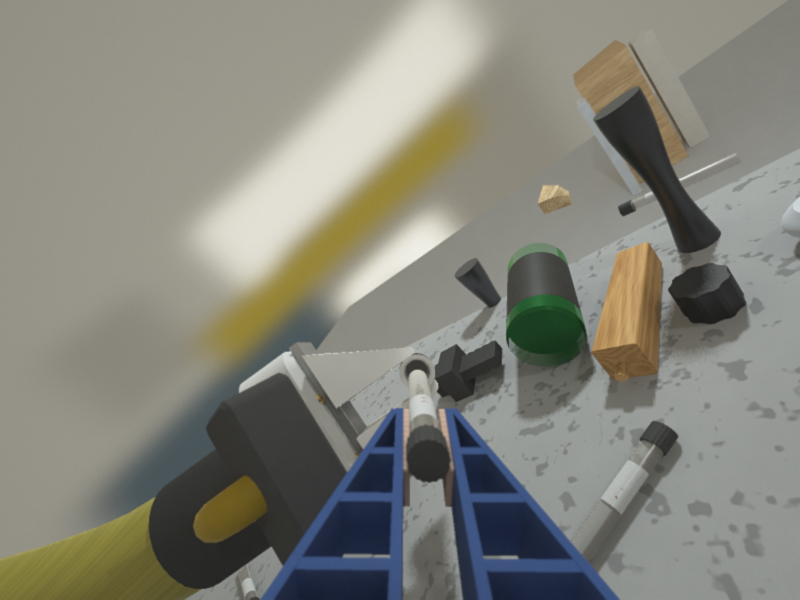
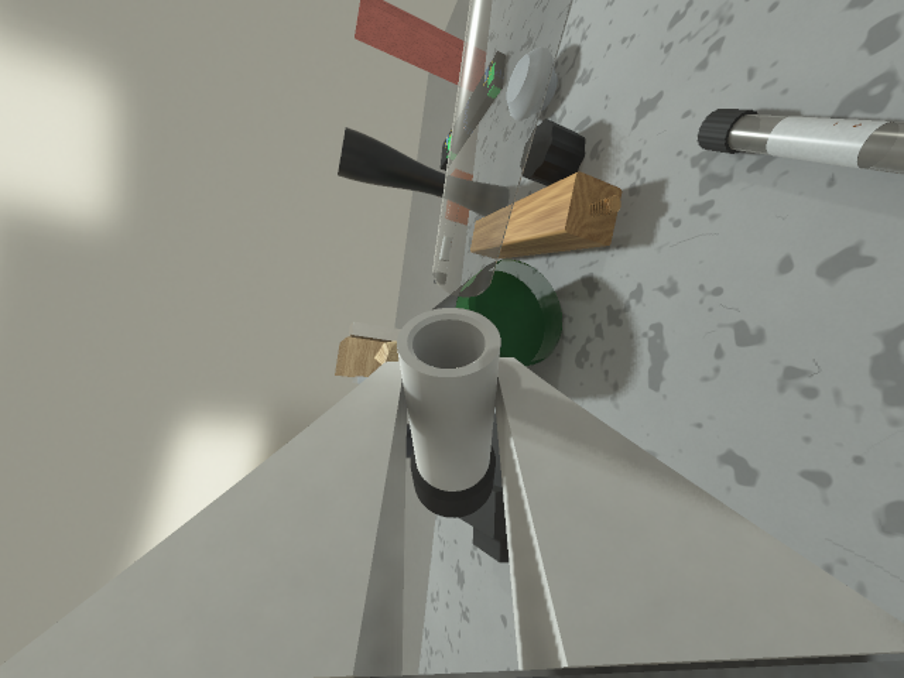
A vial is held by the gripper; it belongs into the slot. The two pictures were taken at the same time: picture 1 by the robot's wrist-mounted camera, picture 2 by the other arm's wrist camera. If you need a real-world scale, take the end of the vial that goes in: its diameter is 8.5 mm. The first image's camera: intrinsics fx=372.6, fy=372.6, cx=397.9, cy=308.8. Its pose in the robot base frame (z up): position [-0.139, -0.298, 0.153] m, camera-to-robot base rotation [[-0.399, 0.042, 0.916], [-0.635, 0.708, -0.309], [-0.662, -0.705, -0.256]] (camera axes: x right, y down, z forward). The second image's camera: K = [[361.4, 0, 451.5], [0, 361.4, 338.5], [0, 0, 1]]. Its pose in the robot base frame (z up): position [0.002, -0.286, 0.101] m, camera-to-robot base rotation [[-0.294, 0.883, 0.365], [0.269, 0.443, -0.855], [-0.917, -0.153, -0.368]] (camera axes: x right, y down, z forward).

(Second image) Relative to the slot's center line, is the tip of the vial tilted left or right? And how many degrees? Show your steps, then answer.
Tip at (461, 279)
20 mm back along its center line: (493, 126)
If it were straight, that would be at (460, 119)
The difference has a component of 32.5 px right
At about 9.51 px/mm, that's 32.5 / 9.51 = 3.4 mm
Its rear end leans asin(3.4 / 20) = 10° that way, so its tip points left
Answer: Left, 10°
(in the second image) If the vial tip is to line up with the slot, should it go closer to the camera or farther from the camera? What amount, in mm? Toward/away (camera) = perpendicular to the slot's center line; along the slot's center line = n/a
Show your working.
Tip at (461, 279), slot at (448, 338)
Gap along the axis ≈ 12.5 mm
Pushed straight in, it lands at (461, 343)
Its miss has a component of 5.0 px closer to the camera
Scale that way ≈ 3.99 px/mm
Offset = 5.0 / 3.99 = 1.3 mm
Answer: Farther, 1.3 mm
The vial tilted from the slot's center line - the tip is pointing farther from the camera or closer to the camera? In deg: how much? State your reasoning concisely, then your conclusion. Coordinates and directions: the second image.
If it were straight, the vial would be seen about 58° from end-on
It's seen about 53° from end-on
Its rear end leans 58 - 53 = 5° closer to the camera, so its tip points farther from the camera
Answer: Farther, 5°
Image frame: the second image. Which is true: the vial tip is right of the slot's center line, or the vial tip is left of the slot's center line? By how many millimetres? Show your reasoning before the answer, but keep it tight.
Tip at (461, 279), slot at (448, 338)
Gap along the axis ≈ 12.5 mm
Pushed straight in, it lands at (461, 343)
Its miss has a component of 12.6 px right
Scale that way ≈ 5.96 px/mm
Offset = 12.6 / 5.96 = 2.1 mm
Answer: Right, 2.1 mm
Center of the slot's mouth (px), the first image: (417, 372)
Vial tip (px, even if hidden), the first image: (417, 378)
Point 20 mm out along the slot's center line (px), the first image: (417, 373)
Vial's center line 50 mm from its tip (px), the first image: (422, 416)
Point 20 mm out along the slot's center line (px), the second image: (444, 226)
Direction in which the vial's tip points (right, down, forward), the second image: [-0.15, 0.67, 0.72]
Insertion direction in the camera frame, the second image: [0.02, 0.75, 0.67]
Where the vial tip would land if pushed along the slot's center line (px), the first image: (417, 377)
